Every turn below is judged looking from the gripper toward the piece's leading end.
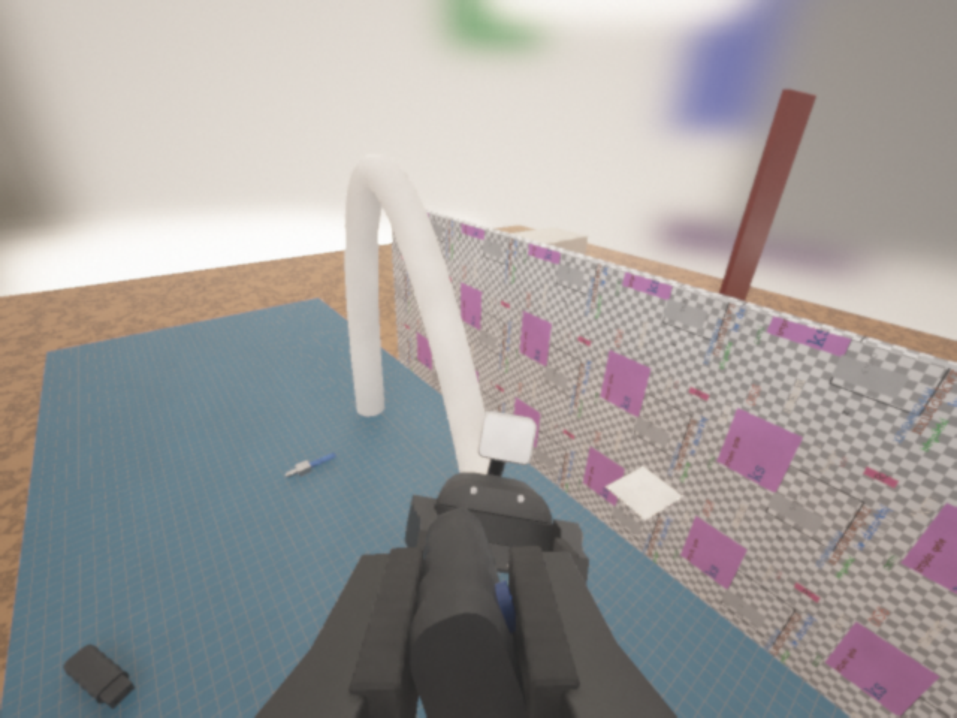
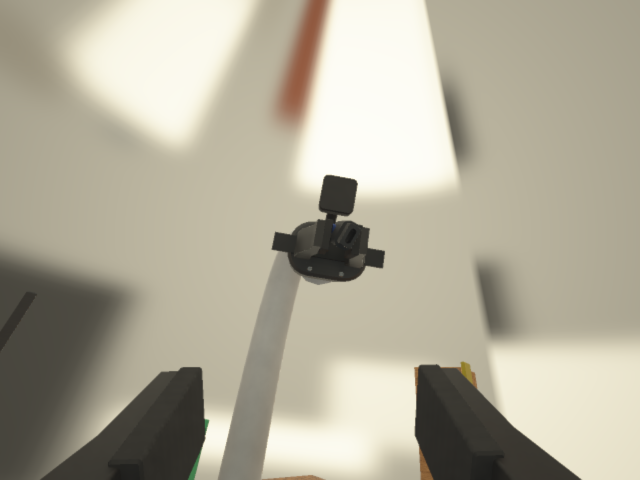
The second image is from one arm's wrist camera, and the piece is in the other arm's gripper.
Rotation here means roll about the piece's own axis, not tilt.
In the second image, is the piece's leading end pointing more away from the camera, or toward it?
toward
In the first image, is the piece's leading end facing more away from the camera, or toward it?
away
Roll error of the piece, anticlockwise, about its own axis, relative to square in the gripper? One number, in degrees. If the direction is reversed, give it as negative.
20
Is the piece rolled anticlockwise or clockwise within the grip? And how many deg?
anticlockwise, 20 degrees
